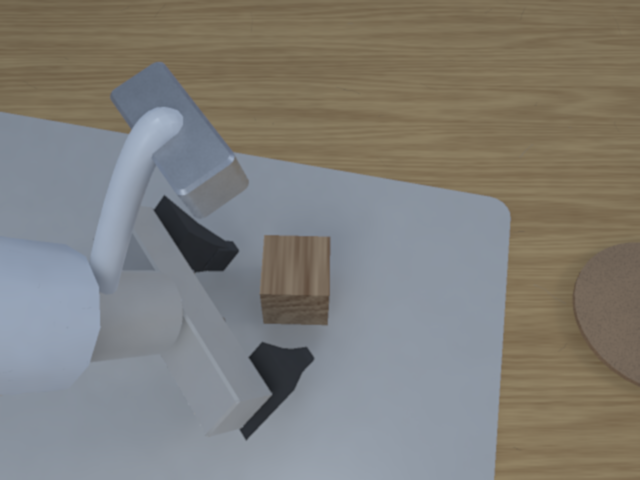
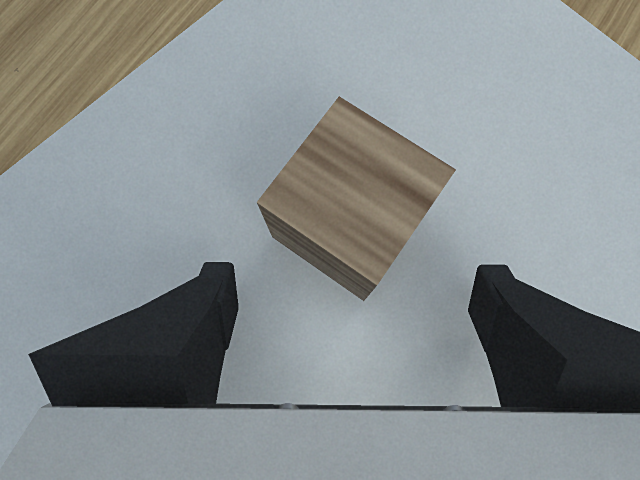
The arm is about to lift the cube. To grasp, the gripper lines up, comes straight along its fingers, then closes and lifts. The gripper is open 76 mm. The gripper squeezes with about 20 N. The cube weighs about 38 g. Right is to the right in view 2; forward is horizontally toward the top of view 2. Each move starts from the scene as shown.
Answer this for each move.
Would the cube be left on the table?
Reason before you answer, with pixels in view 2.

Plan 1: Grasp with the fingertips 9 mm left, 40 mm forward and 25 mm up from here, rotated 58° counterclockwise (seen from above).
Open fingertips: [250, 246] and [392, 43]
Their height above the table: 38 mm
Way in: clear.
The fingers overlap it by 11 mm from their tips.
Width at the pads: 40 mm
Once gripped, the pads press on it head-on.
Weight: about 38 g
Center of mass: [352, 207]
The pads can hold that.
Answer: No.

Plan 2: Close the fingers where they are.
Open fingertips: [236, 286] and [471, 288]
Their height above the table: 13 mm
Way in: clear.
The fingers overlap it by 12 mm from their tips.
They meet a corner or a slope.
That's too steep for friction to hold.
Answer: Yes.
